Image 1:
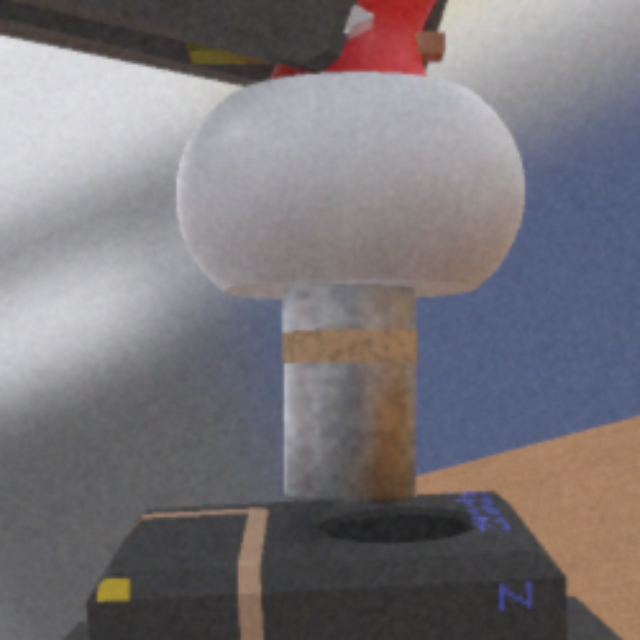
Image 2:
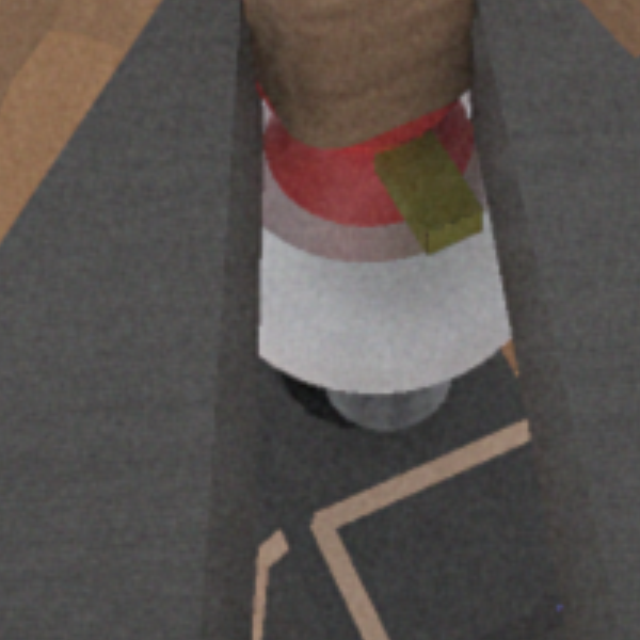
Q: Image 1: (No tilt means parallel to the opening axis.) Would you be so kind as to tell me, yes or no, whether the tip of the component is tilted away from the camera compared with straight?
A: No

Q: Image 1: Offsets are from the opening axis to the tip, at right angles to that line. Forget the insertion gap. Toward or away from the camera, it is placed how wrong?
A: Too much toward the camera

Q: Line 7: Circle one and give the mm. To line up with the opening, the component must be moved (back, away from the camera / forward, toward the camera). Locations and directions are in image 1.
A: Back, away from the camera, 1.6 mm

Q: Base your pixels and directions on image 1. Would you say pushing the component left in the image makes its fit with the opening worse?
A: Yes

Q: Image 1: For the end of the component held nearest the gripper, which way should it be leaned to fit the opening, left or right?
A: left

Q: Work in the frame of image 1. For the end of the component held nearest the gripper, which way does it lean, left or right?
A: right
